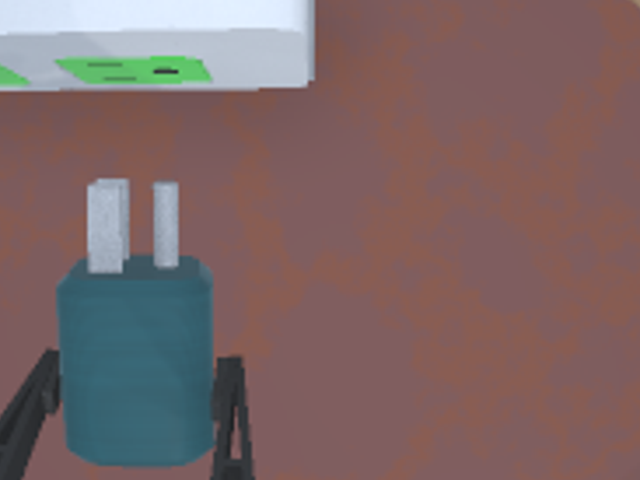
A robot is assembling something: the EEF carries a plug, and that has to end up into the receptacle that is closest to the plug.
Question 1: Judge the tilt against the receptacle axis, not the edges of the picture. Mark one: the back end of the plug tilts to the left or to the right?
right

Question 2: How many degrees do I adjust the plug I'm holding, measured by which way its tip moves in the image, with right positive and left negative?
2°

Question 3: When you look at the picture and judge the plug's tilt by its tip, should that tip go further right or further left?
The tip should go further right.

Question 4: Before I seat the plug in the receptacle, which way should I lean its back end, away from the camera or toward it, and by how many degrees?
Toward the camera, by 9 degrees.

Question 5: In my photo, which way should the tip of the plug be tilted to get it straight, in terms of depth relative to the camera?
Away from the camera

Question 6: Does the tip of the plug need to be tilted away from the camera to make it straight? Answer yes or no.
yes
